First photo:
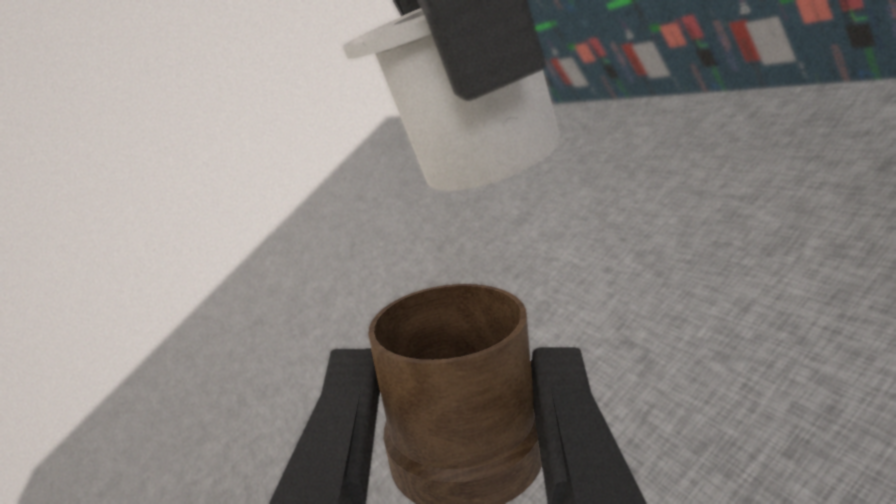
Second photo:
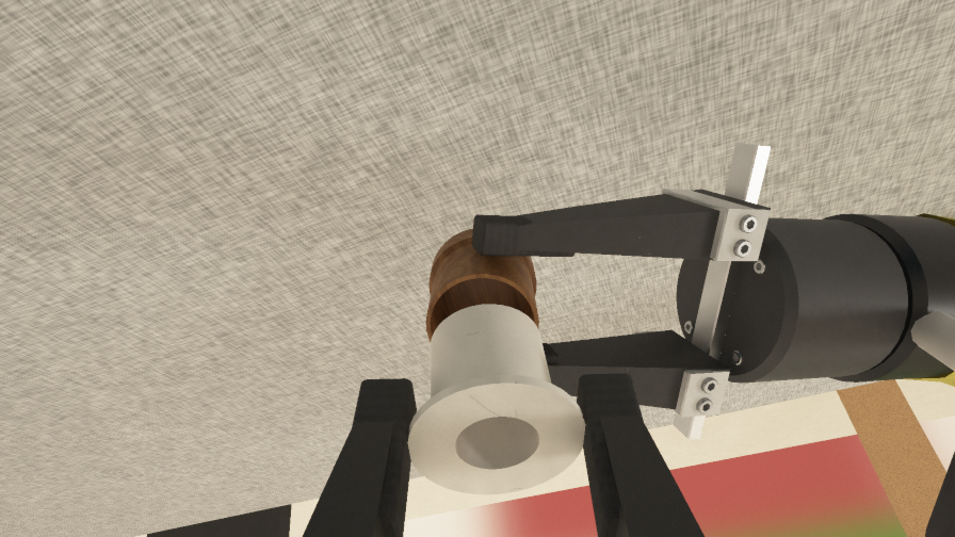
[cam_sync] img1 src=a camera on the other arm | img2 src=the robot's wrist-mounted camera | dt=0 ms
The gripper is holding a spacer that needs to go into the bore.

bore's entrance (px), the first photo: (446, 318)
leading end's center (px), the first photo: (491, 156)
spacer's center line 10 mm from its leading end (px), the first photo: (474, 106)
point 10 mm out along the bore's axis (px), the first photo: (440, 275)
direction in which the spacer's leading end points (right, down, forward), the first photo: [0.34, 0.82, 0.45]
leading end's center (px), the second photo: (485, 346)
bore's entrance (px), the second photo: (482, 325)
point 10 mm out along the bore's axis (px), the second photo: (482, 342)
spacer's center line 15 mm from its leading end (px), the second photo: (491, 395)
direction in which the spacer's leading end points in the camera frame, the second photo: [-0.07, -0.60, 0.79]
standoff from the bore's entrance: 33.0 mm
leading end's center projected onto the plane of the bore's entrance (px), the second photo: (485, 287)
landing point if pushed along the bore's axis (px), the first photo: (506, 311)
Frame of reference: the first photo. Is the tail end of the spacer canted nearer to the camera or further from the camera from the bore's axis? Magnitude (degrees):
6 degrees nearer
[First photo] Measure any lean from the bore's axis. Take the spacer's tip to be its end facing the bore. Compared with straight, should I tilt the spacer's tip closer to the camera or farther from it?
Closer to the camera.
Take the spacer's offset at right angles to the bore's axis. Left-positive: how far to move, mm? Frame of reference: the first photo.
12.7 mm
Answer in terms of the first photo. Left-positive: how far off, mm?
-12.7 mm
